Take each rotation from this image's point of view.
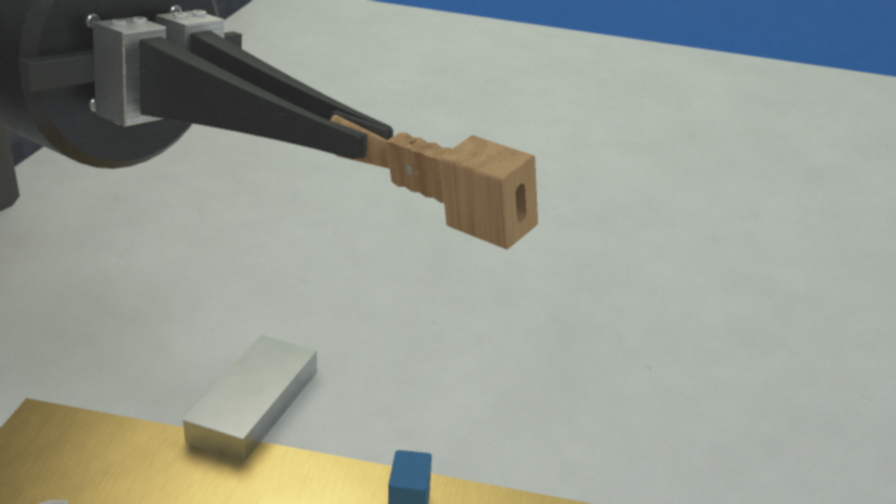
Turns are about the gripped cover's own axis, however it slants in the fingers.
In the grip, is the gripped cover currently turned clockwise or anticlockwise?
Anticlockwise

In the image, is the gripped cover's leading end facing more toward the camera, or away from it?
Toward

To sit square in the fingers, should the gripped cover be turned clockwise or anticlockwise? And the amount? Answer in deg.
Clockwise, 16°
